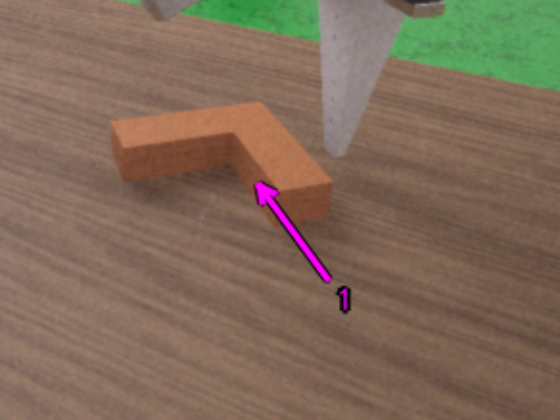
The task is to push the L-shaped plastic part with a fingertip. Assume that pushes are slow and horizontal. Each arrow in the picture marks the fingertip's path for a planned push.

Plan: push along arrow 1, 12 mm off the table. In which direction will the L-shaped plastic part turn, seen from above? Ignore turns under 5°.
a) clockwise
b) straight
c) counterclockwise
b
